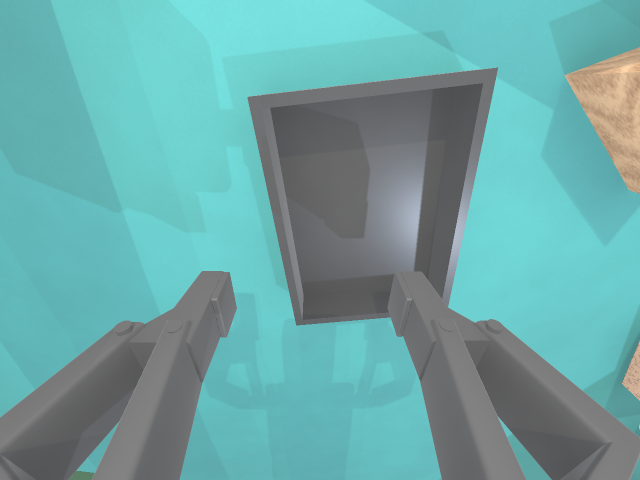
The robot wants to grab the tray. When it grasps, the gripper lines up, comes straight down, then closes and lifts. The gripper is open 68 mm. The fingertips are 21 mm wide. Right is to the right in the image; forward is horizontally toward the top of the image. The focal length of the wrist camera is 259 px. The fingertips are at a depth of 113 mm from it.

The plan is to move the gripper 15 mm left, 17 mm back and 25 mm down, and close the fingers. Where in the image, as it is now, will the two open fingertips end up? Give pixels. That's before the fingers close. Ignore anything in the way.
[222, 283] and [347, 283]

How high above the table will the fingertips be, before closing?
12 mm

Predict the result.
It's held firmly, and lifts cleanly.

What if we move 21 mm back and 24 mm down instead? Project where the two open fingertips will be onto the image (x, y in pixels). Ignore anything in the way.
[251, 290] and [374, 290]

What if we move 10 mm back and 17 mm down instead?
[246, 282] and [379, 282]

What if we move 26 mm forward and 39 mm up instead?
[175, 314] and [442, 314]
